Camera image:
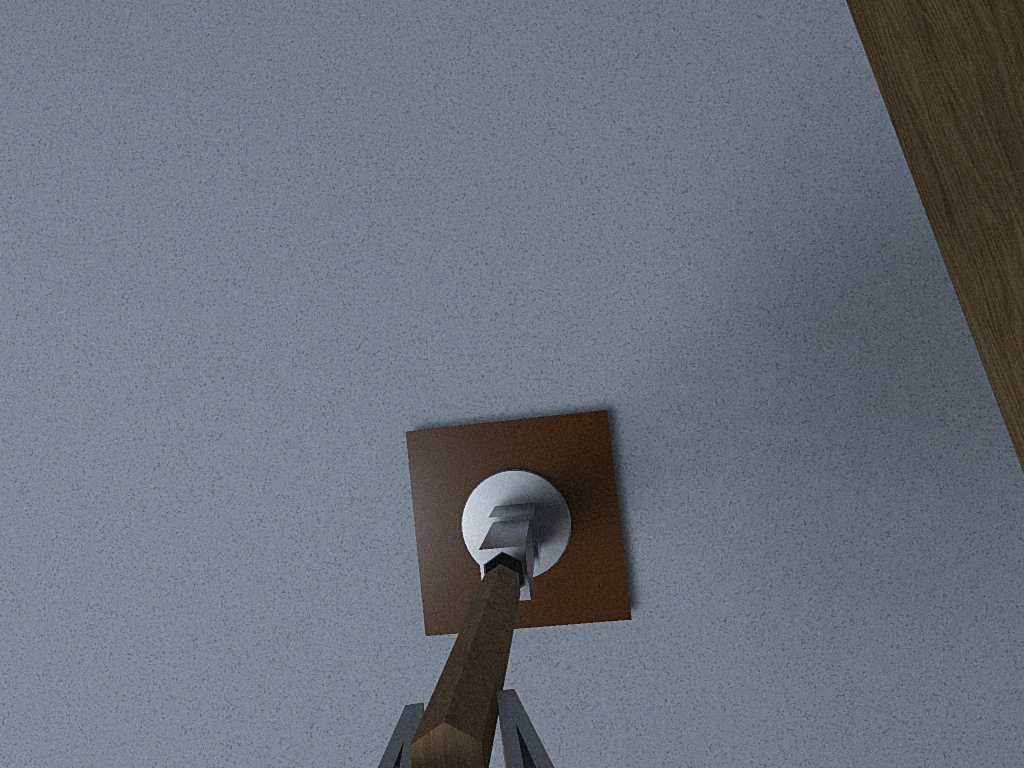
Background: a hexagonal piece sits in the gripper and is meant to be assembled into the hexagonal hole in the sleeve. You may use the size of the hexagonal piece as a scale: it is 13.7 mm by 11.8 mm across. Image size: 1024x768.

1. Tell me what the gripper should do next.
It's lined up and straight, so slide it straight in.
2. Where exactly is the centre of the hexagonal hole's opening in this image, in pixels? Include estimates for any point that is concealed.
[504, 574]
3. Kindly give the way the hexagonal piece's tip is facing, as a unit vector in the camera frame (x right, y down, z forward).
[0.08, 0.06, 0.99]
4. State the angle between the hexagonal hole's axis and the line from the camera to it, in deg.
18.0
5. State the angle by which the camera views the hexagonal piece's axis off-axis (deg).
18.1
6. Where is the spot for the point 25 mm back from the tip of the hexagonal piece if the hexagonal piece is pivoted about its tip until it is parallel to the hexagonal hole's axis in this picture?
[494, 613]
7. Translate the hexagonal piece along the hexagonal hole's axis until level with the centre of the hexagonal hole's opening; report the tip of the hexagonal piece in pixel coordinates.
[504, 575]
